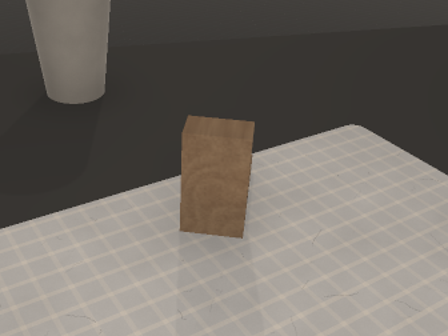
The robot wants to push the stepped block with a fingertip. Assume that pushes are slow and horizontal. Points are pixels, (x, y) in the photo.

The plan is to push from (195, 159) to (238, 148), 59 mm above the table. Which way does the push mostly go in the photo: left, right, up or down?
right

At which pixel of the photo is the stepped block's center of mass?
(217, 179)

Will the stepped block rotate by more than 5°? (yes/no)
yes
